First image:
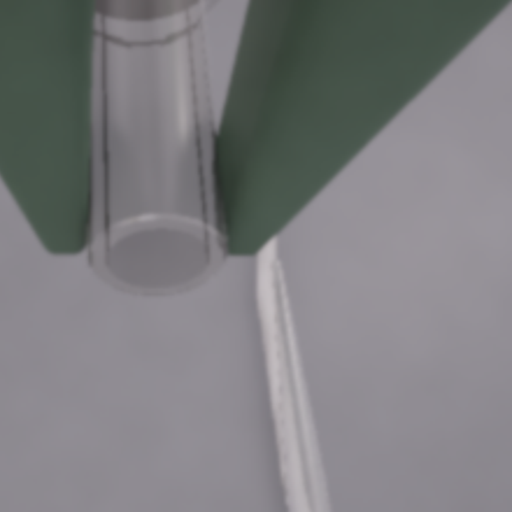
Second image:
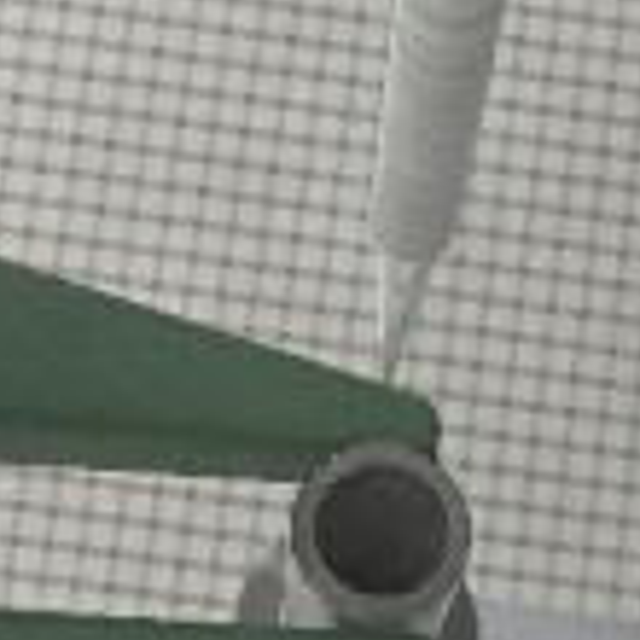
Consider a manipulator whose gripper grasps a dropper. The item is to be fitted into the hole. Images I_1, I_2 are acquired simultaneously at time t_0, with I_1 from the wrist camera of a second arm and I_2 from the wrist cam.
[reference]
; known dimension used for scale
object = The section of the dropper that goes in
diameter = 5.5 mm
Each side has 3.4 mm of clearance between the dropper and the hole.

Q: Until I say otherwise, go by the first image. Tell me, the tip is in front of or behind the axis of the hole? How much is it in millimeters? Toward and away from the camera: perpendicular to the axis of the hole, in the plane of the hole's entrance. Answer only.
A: Behind, 2.7 mm

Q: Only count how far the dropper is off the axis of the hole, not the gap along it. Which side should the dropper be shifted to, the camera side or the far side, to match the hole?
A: The camera side, 2.7 mm.

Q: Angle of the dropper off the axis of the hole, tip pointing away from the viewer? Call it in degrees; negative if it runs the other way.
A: +0.3

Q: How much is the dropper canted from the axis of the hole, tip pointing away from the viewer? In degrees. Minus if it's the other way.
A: +0.3

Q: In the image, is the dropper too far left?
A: No

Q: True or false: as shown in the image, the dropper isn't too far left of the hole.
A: True

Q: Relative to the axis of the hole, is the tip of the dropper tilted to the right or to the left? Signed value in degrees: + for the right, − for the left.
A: -0.1
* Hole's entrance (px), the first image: (157, 259)
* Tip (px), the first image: (275, 262)
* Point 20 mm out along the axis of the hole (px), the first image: (165, 411)
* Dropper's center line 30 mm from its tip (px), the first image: (307, 502)
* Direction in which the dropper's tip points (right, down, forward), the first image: [0.00, -0.84, 0.54]
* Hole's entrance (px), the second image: (380, 529)
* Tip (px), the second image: (386, 378)
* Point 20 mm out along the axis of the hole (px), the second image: (393, 475)
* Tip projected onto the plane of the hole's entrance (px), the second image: (386, 379)
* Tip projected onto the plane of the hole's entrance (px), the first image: (275, 261)

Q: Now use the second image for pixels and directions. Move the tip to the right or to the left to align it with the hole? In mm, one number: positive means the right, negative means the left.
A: -0.6

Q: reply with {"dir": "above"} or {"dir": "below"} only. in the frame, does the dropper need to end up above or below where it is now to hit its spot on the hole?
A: {"dir": "below"}

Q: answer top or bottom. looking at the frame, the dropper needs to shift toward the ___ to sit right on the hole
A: bottom
